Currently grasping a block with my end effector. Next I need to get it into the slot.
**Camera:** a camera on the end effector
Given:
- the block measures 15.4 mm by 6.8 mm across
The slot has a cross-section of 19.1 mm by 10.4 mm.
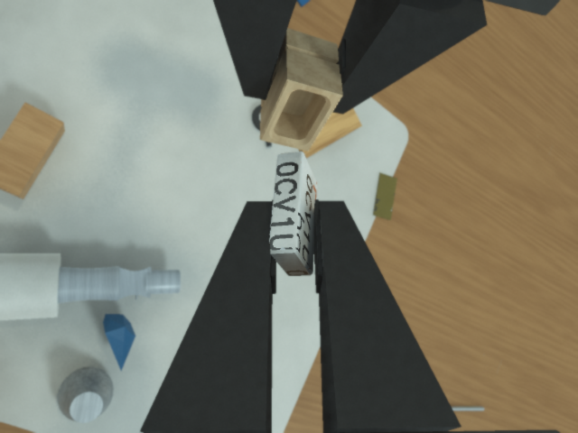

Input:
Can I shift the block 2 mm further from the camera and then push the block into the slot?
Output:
Not yet. Tilt the block's tail end 4.5° to the right and 3.8° nearer to the camera, pivoting on its tip. Turn it 36.5° clockwise, as seen from its tail end. Then make that move, and guide it straight in.
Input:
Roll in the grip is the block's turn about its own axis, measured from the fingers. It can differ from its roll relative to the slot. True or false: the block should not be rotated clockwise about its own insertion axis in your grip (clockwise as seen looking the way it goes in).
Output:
False
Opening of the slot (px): (298, 119)
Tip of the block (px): (298, 168)
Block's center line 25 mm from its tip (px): (292, 257)
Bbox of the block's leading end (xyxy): [279, 151, 315, 183]
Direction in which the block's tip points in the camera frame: [0.06, -0.88, 0.46]
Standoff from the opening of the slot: 19 mm
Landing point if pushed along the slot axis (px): (296, 114)
